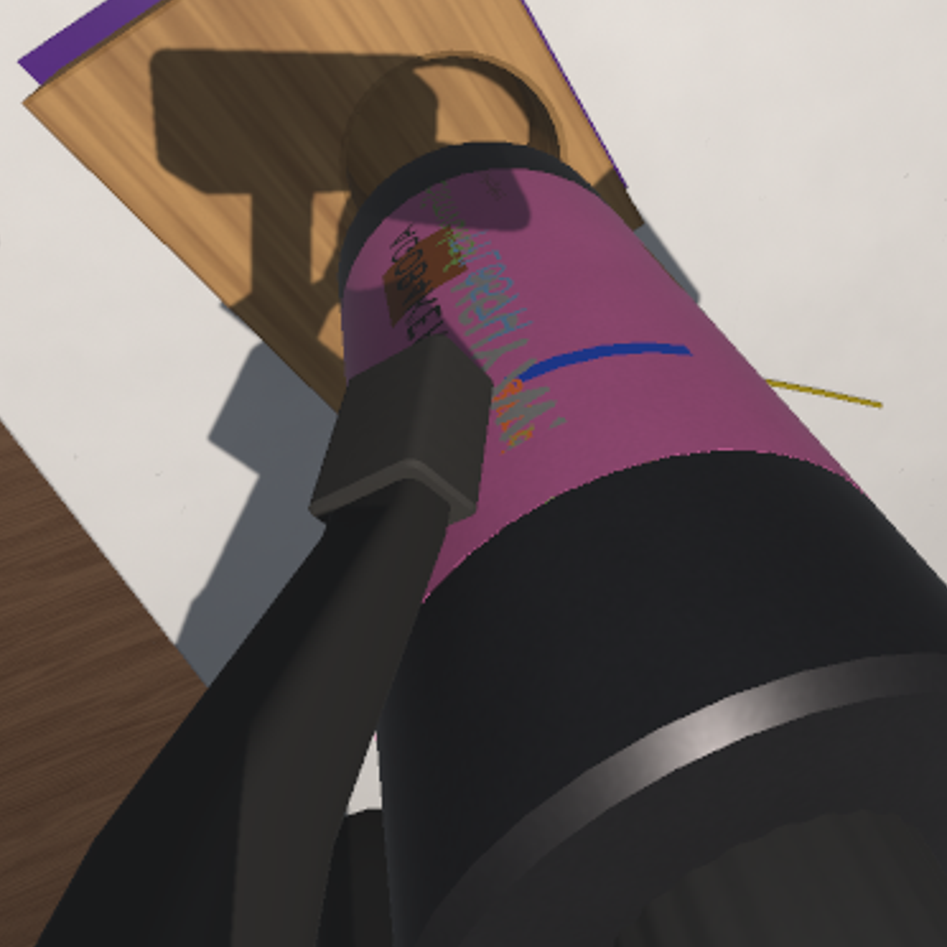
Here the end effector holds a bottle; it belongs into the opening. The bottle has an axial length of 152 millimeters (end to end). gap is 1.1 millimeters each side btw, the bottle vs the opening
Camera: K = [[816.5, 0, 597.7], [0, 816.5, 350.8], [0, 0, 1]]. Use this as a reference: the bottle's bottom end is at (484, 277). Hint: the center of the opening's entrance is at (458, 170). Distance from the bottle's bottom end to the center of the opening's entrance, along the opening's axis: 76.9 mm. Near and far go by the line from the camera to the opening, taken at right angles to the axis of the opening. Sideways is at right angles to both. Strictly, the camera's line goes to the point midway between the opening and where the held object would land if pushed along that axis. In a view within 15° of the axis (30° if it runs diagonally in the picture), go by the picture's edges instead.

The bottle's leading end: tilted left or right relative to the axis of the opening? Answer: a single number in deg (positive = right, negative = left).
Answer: 1
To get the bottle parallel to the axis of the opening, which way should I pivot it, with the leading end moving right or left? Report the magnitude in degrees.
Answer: left, 1°
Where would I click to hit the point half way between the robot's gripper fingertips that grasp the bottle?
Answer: (598, 538)
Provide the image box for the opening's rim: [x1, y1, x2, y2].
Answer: [346, 58, 561, 269]
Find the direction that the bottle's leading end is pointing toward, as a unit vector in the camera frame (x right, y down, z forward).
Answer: [-0.30, -0.49, 0.82]
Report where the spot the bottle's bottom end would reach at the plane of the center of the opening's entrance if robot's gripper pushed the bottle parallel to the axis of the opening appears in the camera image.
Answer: (433, 176)
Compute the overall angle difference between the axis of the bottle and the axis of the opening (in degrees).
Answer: 1°
